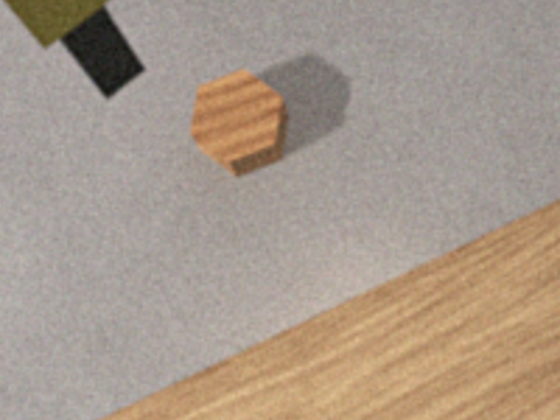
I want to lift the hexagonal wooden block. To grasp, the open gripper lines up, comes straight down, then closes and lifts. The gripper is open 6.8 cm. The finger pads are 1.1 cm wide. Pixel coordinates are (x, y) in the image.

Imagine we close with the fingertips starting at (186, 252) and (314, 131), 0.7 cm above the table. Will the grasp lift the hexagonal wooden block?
No
